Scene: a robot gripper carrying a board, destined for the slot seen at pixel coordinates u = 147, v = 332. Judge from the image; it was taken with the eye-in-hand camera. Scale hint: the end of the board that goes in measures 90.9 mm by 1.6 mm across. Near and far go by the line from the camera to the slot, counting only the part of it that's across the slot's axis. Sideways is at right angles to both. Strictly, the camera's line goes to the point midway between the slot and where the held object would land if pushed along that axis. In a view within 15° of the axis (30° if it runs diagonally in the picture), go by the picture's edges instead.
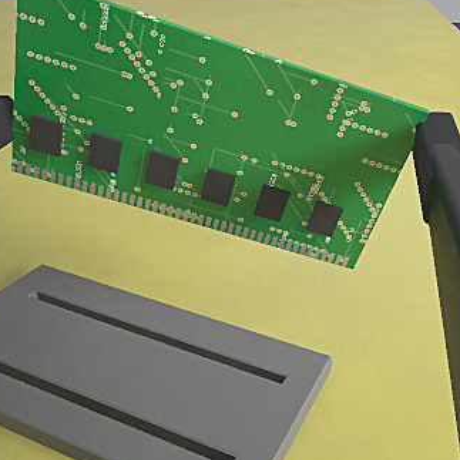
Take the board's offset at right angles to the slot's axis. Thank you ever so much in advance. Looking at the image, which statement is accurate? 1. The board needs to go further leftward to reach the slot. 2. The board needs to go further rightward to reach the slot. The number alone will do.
1
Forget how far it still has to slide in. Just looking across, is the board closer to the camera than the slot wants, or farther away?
closer
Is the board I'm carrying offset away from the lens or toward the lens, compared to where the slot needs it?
It's offset toward the lens.
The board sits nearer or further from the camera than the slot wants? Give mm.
Nearer, 12.9 mm.
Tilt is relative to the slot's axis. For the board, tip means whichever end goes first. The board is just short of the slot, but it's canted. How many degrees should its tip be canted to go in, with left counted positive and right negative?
-12°
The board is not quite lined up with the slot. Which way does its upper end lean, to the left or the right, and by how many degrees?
To the right, 12°
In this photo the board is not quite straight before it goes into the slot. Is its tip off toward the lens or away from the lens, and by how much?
Away from the lens, 16°
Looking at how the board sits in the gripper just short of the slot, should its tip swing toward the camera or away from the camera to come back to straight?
Its tip should swing 16° toward the camera.
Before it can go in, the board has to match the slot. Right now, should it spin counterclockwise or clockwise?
clockwise
